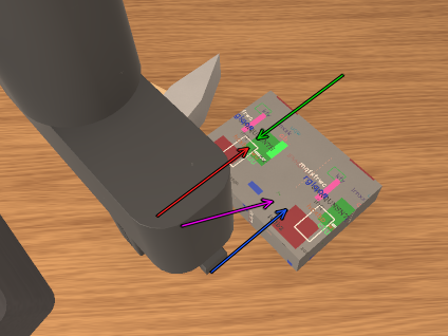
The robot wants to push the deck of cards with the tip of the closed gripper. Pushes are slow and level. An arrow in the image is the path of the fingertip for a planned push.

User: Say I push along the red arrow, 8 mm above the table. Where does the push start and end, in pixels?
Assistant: From [157, 215] to [247, 148]

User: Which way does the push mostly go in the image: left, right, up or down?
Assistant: right

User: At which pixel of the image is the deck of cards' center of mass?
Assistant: [282, 174]

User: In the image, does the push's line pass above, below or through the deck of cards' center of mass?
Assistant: Above it

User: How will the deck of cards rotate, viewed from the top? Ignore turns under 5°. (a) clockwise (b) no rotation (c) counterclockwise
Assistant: a
